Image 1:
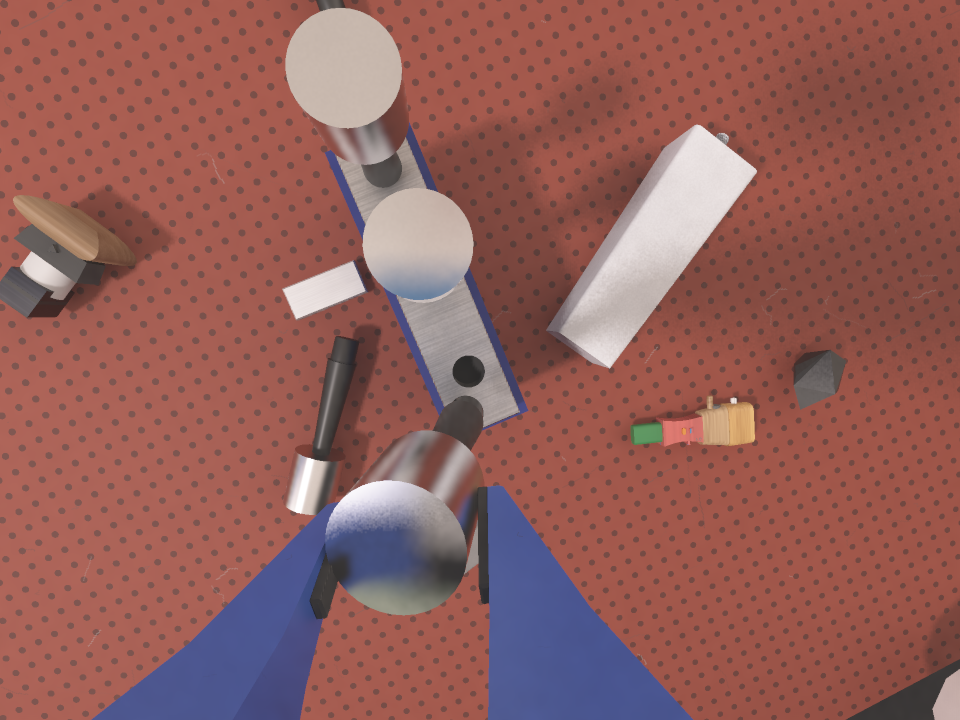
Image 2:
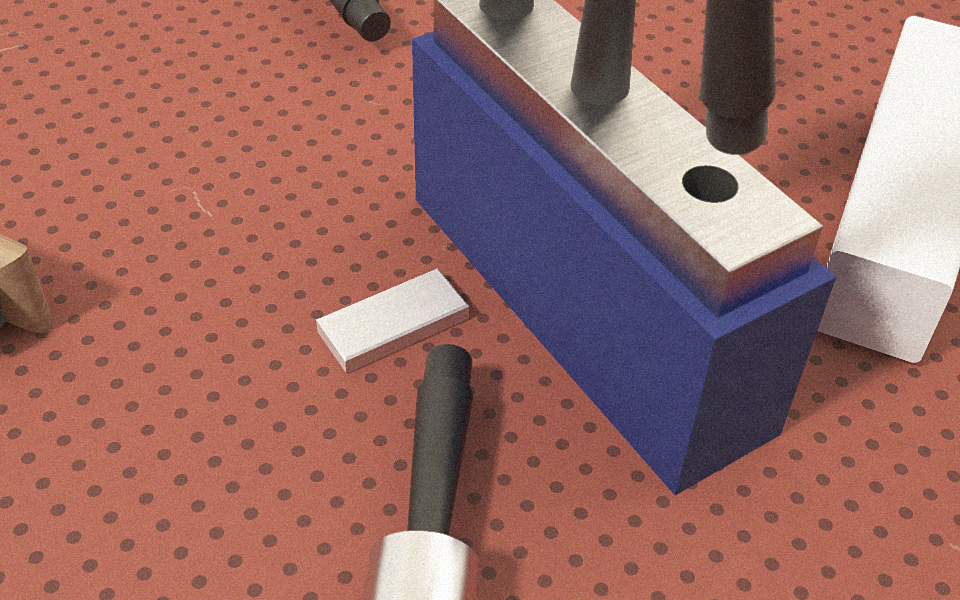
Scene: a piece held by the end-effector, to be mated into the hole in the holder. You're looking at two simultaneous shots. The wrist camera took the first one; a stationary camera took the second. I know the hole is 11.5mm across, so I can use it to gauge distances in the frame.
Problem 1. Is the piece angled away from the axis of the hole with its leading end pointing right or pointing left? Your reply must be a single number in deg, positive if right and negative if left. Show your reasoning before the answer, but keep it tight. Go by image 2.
Leading end at x=736, y=134
20 mm back along its center line: x=738, y=52
If it were straight, that would be at x=757, y=42
The difference has a component of 16.5 px left
At about 5.95 px/mm, that's 16.5 / 5.95 = 2.8 mm
Its back end leans asin(2.8 / 20) = 8° that way, so its leading end points right
Final answer: 8

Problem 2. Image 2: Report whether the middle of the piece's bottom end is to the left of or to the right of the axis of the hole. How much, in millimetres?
2.8 mm right

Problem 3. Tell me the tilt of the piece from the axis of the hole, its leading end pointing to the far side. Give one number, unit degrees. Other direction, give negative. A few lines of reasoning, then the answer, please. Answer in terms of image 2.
Leading end at x=736, y=134
20 mm back along its center line: x=738, y=52
If it were straight, that would be at x=757, y=42
The difference has a component of 10.7 px to the near side
At about 3.36 px/mm, that's 10.7 / 3.36 = 3.2 mm
Its back end leans asin(3.2 / 20) = 9° that way, so its leading end points to the far side
Final answer: 9

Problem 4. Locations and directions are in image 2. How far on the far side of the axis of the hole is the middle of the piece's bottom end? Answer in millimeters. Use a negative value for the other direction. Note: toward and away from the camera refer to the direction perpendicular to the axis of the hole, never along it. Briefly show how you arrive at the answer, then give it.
Leading end at x=736, y=134, hole at x=710, y=183
Gap along the axis ≈ 21.6 mm
Pushed straight in, it lands at x=716, y=219
Its miss has a component of 33.8 px to the near side
Scale that way ≈ 3.31 px/mm
Offset = 33.8 / 3.31 = 10.2 mm
Final answer: -10.2
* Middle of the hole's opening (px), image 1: x=468, y=371
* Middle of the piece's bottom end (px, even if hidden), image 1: x=466, y=412
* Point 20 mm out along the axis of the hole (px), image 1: x=472, y=378
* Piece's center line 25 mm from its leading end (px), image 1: x=452, y=438
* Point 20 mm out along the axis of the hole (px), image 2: x=727, y=105
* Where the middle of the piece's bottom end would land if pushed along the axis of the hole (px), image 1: x=463, y=400
